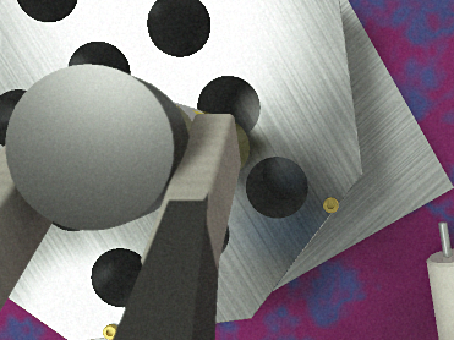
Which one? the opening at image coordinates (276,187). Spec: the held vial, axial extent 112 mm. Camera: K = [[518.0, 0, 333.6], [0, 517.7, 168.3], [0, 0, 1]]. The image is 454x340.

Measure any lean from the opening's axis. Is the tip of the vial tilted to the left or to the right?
The tip is tilted to the left.

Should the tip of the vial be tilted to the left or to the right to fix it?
The tip should be tilted to the right.

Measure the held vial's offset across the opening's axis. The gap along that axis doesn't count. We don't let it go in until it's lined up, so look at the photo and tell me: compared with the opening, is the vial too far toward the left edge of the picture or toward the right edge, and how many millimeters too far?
Toward the left edge, 21.4 mm

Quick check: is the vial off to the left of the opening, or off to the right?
It's off to the left.

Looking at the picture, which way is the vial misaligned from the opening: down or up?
Up

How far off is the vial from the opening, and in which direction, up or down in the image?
16.0 mm up

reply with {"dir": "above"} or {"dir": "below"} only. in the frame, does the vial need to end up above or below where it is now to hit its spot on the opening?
{"dir": "below"}

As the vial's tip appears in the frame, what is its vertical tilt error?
Tip tilted down

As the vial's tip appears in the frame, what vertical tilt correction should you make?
Tip tilted up

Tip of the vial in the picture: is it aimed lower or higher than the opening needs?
lower
